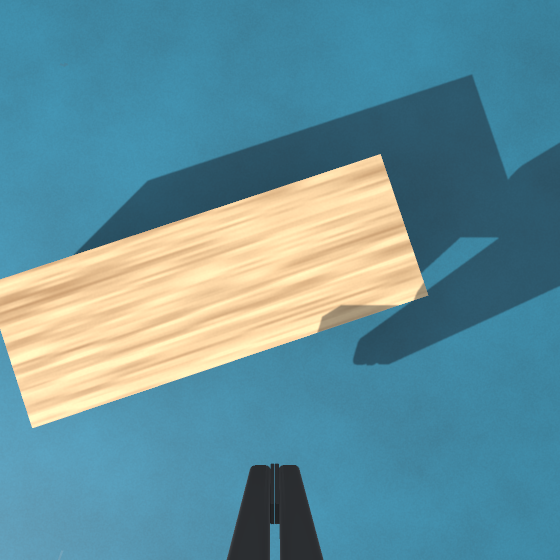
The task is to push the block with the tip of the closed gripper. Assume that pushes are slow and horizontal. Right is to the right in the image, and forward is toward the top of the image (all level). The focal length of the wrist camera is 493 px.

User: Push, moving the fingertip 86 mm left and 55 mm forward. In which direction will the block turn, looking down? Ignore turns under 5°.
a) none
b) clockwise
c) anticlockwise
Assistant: b
